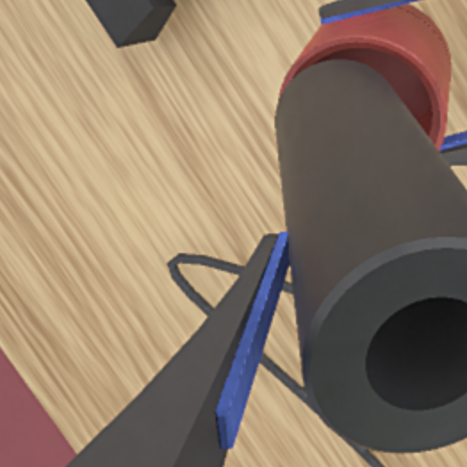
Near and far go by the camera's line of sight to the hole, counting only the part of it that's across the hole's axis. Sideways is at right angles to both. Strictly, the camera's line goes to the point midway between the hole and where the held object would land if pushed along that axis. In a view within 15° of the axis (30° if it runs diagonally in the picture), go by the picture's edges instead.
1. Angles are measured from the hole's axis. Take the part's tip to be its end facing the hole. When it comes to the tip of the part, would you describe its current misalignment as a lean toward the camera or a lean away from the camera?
Away
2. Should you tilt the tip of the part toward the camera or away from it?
toward
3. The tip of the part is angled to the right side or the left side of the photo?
It is angled to the left side.
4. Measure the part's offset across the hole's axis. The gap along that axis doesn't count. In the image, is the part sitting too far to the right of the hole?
No
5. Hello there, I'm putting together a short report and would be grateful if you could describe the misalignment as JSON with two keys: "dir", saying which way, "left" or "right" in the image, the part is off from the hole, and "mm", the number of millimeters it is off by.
{"dir": "left", "mm": 4.9}
